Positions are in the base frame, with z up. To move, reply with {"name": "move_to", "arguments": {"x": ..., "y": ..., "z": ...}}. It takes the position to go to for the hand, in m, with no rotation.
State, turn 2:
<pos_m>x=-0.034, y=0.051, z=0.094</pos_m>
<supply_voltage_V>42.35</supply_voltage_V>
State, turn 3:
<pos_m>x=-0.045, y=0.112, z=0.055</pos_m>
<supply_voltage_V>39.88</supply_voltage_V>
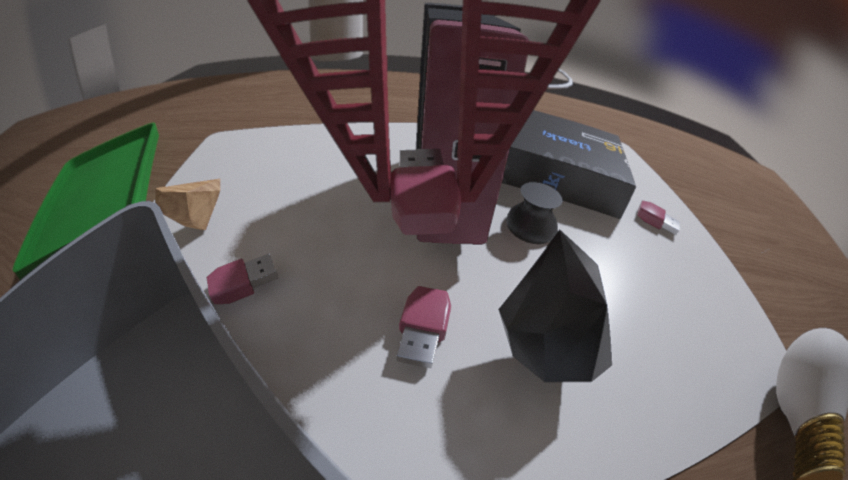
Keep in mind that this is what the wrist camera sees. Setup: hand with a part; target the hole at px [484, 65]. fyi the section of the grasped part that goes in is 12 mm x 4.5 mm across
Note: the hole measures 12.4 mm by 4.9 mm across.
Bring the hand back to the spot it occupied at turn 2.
{"name": "move_to", "arguments": {"x": -0.034, "y": 0.051, "z": 0.094}}

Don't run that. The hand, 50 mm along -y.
{"name": "move_to", "arguments": {"x": -0.045, "y": 0.062, "z": 0.055}}
